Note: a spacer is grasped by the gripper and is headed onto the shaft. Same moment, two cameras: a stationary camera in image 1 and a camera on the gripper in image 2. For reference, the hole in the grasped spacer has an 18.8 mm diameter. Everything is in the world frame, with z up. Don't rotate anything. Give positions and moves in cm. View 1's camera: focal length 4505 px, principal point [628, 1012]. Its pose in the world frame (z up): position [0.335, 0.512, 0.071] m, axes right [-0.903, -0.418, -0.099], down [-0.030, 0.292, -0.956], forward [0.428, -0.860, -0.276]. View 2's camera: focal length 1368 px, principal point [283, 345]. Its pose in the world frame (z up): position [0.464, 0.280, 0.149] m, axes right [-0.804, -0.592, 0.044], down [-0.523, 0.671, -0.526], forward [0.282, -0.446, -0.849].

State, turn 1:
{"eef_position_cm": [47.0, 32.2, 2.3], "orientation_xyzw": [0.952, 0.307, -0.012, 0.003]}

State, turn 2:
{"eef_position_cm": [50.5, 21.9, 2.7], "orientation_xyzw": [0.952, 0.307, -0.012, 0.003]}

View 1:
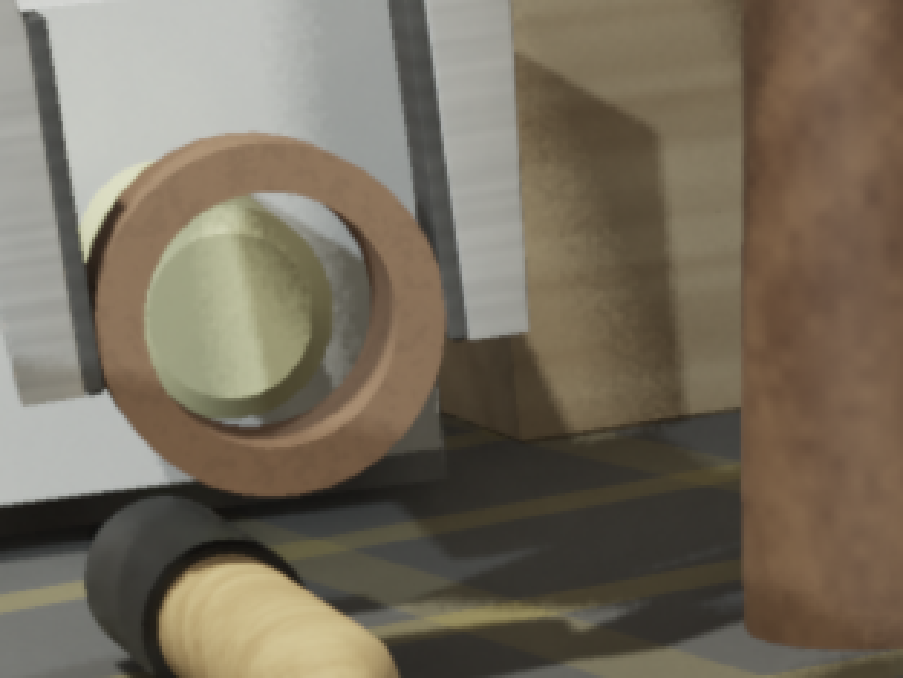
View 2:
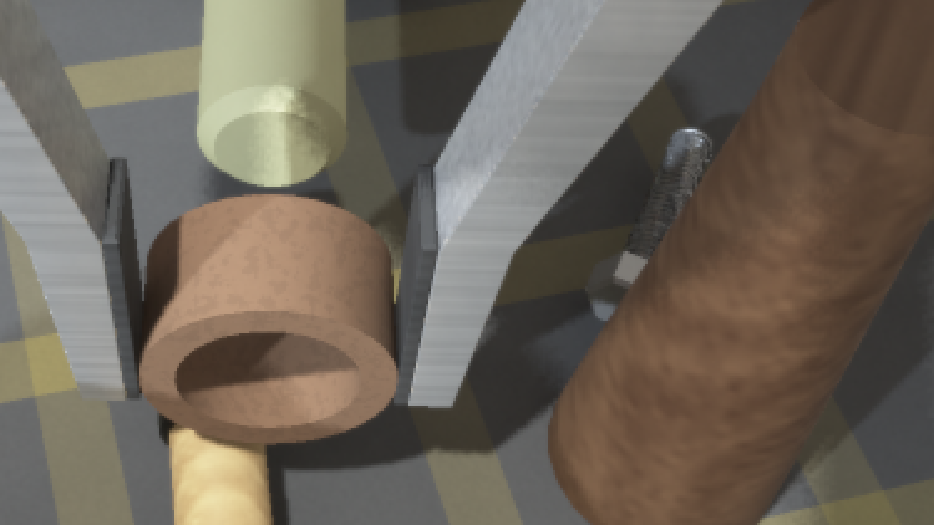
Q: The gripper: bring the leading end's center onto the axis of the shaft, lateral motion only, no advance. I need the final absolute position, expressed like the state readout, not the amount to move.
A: [50.5, 21.9, 2.4]
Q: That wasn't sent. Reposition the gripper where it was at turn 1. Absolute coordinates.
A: [47.0, 32.2, 2.3]
